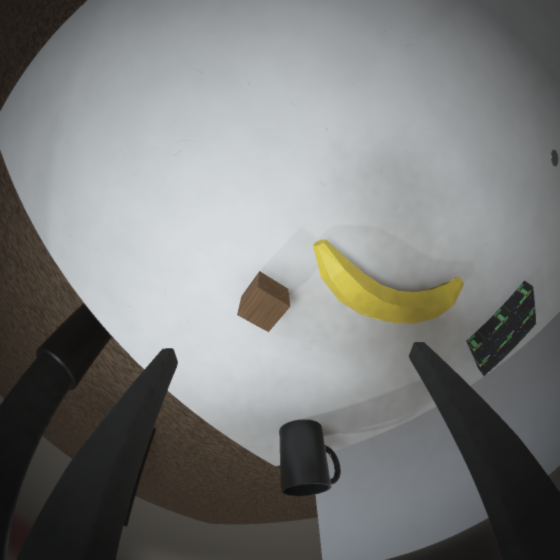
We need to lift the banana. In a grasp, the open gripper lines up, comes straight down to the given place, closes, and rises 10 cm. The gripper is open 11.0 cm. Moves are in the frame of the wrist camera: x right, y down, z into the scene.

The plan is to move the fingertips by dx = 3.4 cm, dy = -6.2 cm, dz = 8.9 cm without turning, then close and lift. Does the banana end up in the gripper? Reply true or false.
false
